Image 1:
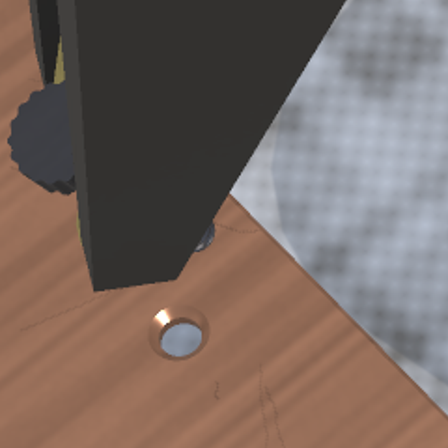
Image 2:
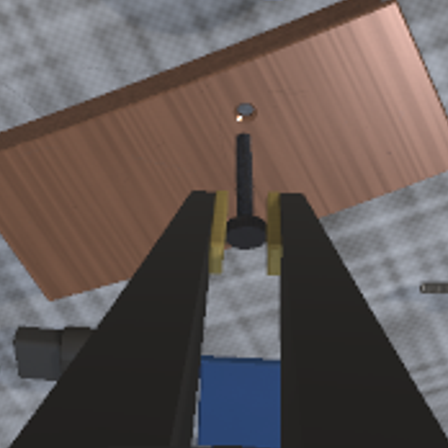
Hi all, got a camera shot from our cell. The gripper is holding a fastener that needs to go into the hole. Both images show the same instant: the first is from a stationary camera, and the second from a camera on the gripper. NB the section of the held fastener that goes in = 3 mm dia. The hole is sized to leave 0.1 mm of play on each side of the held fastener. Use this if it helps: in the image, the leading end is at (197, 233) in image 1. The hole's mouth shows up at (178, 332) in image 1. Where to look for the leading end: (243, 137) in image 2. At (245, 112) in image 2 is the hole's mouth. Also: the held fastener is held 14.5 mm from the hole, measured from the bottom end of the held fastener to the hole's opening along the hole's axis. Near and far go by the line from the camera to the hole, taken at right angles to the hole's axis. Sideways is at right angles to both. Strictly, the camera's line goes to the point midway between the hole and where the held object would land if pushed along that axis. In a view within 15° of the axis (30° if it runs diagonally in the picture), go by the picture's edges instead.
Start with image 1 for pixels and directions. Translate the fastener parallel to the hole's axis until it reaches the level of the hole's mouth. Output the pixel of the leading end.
(226, 320)
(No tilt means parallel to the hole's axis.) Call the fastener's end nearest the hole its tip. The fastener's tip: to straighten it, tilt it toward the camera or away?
Toward, by 3°.
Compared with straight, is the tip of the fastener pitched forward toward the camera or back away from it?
The tip is pitched back away from the camera.
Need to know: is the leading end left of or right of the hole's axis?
right
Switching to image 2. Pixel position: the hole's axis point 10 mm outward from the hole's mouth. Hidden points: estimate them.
(243, 140)
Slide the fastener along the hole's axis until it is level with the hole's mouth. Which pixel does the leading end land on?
(246, 96)
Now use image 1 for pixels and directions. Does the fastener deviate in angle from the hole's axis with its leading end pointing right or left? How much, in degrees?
17° right
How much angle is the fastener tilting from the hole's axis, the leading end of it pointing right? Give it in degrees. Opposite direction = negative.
17
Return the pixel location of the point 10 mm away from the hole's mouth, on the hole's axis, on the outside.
(157, 274)
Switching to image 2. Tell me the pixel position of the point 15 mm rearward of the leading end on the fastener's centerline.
(245, 203)
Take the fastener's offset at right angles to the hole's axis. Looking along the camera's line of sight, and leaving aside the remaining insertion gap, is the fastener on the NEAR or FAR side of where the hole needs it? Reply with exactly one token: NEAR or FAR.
NEAR
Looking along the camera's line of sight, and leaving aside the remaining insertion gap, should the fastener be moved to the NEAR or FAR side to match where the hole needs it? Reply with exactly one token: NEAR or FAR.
FAR
